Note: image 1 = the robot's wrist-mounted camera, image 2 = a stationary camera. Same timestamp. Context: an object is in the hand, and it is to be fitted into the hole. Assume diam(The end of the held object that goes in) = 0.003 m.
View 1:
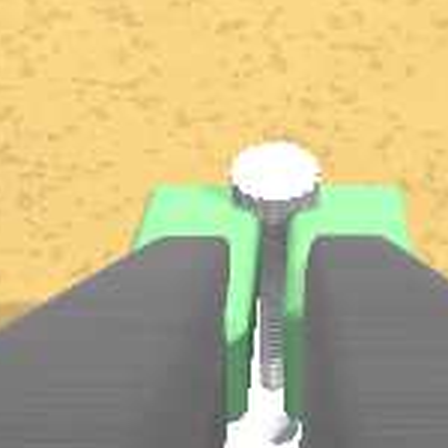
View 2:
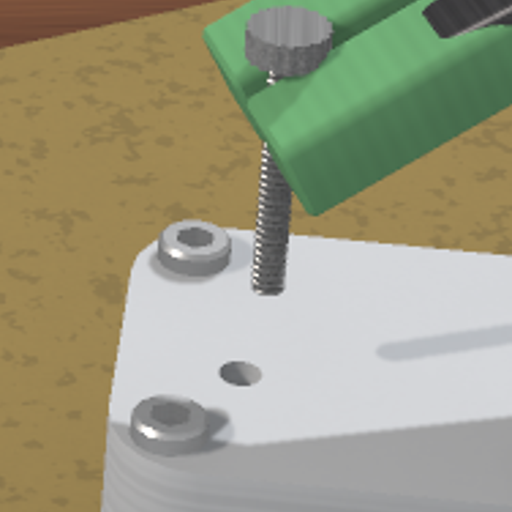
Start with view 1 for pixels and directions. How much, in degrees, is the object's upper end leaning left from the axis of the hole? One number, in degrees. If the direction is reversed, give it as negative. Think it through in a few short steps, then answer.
Leading end at (275, 380)
20 mm back along its center line: (275, 218)
If it were straight, that would be at (272, 221)
The difference has a component of 3.3 px right
At about 12.07 px/mm, that's 3.3 / 12.07 = 0.3 mm
Its upper end leans asin(0.3 / 20) = 1° that way, so its leading end points left
Answer: -1

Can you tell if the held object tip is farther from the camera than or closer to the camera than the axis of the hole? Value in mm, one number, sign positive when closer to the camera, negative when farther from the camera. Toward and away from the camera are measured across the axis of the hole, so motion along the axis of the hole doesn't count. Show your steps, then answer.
View 1: leading end at (275, 380), hole at (278, 428)
View 2: leading end at (267, 288), hole at (240, 373)
Let g be the gap along the axis, d the offset away from view 1's camera, and s the offset to the right in view 1
s ≈ -0.2 mm
In view 1 it looks 4.3 mm out along the axis: 0.64 g + 0.77 d = 4.3
In view 2 it looks 7.5 mm out along the axis: 0.83 g - 0.22 d + 0.51 s = 7.5
Solving: g = 8.7 mm, d = -1.7 mm
Answer: 1.7

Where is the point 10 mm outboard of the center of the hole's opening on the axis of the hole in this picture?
(277, 357)

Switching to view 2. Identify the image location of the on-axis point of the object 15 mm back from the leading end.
(280, 136)

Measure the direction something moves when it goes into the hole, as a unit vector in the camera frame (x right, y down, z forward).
[-0.04, 0.78, 0.63]

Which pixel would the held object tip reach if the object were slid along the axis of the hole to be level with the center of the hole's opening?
(258, 372)

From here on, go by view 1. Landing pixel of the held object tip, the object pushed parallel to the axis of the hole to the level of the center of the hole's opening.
(276, 442)

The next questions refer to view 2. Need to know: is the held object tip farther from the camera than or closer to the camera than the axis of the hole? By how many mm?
0.5 mm farther
